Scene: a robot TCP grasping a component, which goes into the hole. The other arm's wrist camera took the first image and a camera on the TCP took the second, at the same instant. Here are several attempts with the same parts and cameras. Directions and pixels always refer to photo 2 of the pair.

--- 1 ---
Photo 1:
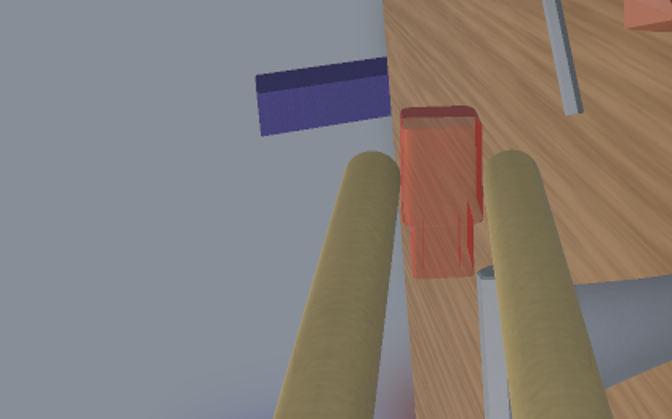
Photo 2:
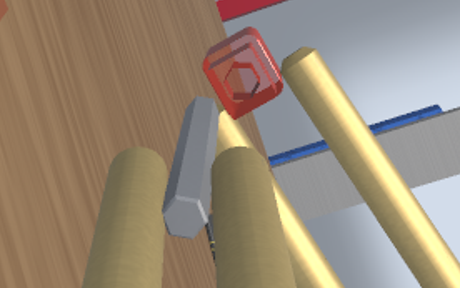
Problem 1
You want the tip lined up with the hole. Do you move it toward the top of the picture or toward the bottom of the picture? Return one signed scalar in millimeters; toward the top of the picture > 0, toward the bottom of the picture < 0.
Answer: 5

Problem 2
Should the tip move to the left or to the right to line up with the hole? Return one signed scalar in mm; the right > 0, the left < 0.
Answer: 7

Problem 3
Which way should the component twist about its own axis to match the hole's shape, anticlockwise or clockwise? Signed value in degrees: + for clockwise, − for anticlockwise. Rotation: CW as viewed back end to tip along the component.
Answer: -9

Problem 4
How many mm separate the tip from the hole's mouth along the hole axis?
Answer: 1 mm

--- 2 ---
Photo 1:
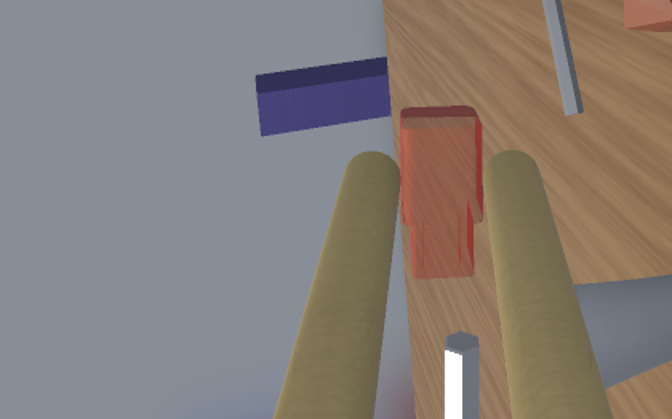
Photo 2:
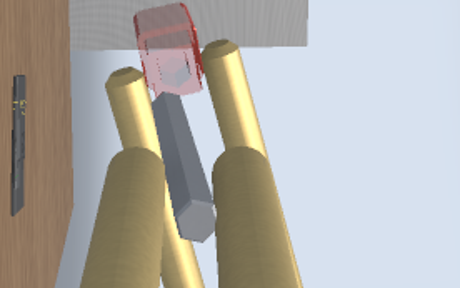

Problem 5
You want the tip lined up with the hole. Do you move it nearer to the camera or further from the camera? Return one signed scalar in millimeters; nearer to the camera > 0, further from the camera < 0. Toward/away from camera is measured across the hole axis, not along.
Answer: 1

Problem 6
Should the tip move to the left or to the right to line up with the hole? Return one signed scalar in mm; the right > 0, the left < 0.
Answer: 3

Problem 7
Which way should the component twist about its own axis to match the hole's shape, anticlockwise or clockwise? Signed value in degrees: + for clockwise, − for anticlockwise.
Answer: 4

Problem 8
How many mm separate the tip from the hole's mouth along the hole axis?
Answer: 12 mm
